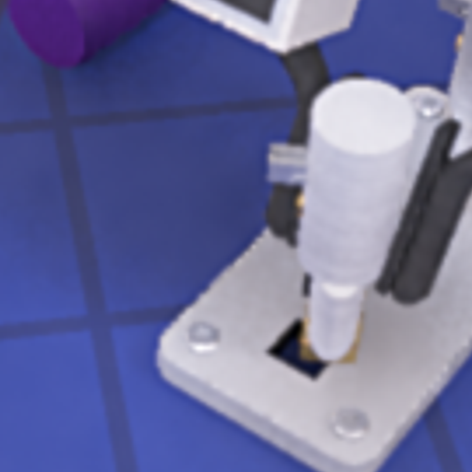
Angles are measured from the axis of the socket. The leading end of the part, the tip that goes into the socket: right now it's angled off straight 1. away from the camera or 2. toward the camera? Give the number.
1
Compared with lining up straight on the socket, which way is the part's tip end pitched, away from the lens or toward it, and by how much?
Away from the lens, 3°
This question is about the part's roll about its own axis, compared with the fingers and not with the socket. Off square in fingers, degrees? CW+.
-28°
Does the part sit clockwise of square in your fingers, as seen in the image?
No
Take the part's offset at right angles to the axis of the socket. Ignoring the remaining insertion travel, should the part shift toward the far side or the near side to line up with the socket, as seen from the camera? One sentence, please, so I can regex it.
It should shift toward the near side.
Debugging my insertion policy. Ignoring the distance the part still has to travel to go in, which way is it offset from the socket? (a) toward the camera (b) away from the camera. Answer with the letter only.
b
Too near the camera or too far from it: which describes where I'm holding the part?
Too far from it.
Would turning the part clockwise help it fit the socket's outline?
Yes.
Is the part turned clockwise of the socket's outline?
No.
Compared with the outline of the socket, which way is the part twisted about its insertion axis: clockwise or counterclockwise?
It's twisted counterclockwise.
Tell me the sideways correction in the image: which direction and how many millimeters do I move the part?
Left, 3 mm
